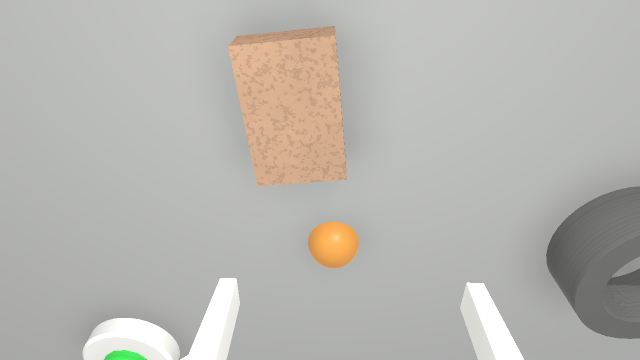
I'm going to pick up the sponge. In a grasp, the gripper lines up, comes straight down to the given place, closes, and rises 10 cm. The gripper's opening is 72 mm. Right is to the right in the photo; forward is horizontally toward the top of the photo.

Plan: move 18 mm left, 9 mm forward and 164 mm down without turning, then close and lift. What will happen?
A finger hits the sponge on the way in.

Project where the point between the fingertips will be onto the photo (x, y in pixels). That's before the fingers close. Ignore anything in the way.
[311, 94]
